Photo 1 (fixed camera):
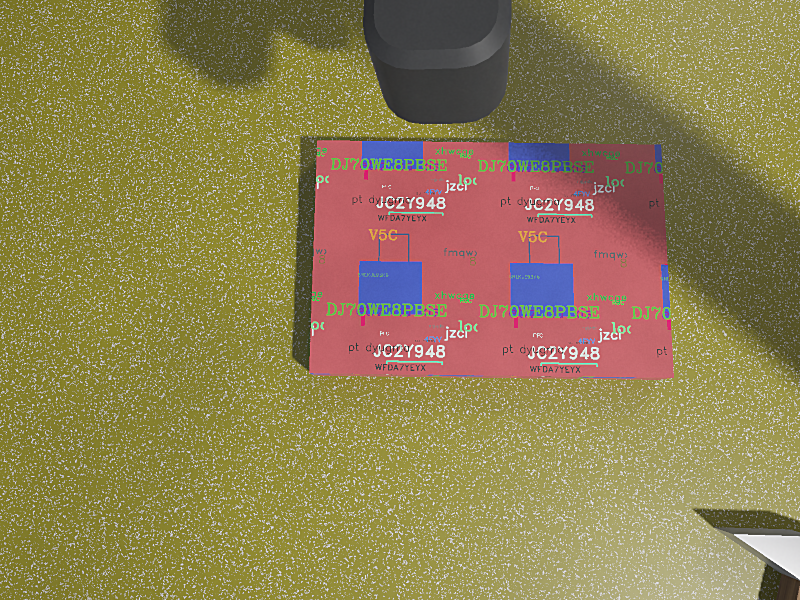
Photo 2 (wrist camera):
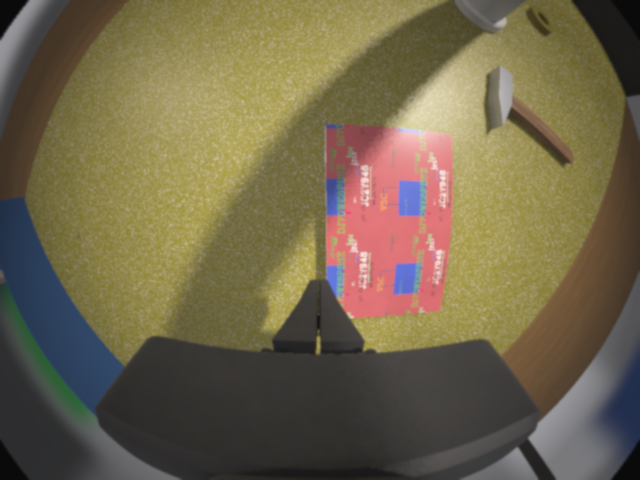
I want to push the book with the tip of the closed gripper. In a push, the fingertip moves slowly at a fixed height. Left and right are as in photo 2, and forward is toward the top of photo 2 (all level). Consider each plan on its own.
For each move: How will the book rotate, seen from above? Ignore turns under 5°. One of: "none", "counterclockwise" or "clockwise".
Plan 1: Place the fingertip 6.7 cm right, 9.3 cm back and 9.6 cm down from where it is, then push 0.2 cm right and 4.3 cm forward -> none
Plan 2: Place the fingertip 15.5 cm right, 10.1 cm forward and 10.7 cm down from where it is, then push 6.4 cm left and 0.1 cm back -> counterclockwise
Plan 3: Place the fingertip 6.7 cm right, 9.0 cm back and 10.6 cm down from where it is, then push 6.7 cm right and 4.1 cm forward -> counterclockwise
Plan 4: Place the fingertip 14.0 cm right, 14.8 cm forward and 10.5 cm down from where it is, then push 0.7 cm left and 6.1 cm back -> clockwise
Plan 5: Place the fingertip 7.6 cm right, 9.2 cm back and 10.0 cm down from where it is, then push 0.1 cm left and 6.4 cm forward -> none
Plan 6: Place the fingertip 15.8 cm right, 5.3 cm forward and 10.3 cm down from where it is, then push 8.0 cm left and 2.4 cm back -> none
